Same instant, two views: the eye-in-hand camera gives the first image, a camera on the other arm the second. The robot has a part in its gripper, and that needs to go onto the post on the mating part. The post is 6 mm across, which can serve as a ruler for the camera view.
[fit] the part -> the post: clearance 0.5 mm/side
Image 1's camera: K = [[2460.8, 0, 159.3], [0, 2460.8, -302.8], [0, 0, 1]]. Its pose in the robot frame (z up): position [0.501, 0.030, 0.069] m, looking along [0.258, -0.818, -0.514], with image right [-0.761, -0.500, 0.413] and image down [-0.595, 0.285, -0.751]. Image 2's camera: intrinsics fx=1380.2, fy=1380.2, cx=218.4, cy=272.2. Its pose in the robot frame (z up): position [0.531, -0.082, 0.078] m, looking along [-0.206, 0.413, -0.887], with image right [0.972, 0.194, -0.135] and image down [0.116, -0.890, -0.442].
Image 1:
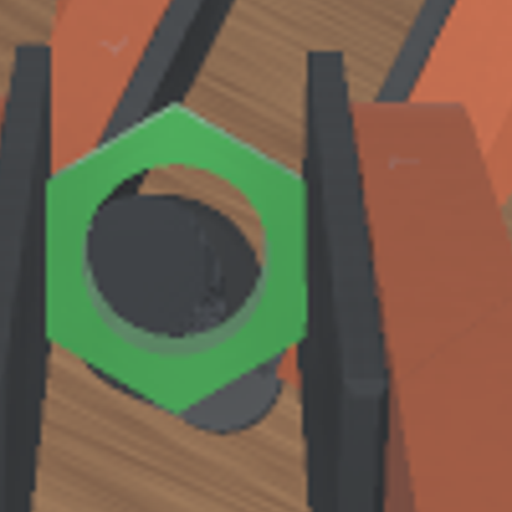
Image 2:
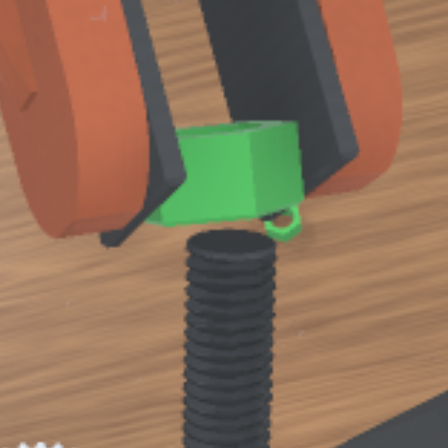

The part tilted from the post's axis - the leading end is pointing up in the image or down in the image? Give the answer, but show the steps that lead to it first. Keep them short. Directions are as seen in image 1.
Leading end at (175, 246)
10 mm back along its center line: (175, 274)
If it were straight, that would be at (161, 221)
The difference has a component of 53.0 px down in the image
At about 29.12 px/mm, that's 53.0 / 29.12 = 1.8 mm
Its rear end leans asin(1.8 / 10) = 10° that way, so its leading end points up in the image
Answer: Up
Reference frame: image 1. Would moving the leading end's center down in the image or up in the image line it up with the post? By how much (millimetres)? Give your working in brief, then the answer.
Leading end at (175, 246), post at (140, 268)
Gap along the axis ≈ 2.2 mm
Pushed straight on, it lands at (178, 250)
Its miss has a component of 16.9 px up in the image
Scale that way ≈ 25.66 px/mm
Offset = 16.9 / 25.66 = 0.7 mm
Answer: Down, 0.7 mm
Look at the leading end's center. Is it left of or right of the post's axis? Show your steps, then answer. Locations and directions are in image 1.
Leading end at (175, 246), post at (140, 268)
Gap along the axis ≈ 2.2 mm
Pushed straight on, it lands at (178, 250)
Its miss has a component of 38.4 px right
Scale that way ≈ 25.06 px/mm
Offset = 38.4 / 25.06 = 1.5 mm
Answer: Right
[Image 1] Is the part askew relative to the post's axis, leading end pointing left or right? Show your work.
Leading end at (175, 246)
10 mm back along its center line: (175, 274)
If it were straight, that would be at (161, 221)
The difference has a component of 13.5 px right
At about 28.48 px/mm, that's 13.5 / 28.48 = 0.5 mm
Its rear end leans asin(0.5 / 10) = 3° that way, so its leading end points left
Answer: Left
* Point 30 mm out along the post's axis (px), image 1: (72, 184)
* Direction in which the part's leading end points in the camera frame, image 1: [0.01, 0.12, 0.99]
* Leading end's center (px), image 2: (215, 212)
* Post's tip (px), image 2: (231, 240)
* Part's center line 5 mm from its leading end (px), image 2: (207, 132)
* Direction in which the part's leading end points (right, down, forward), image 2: [0.10, 0.98, 0.17]
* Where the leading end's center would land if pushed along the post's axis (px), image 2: (214, 246)
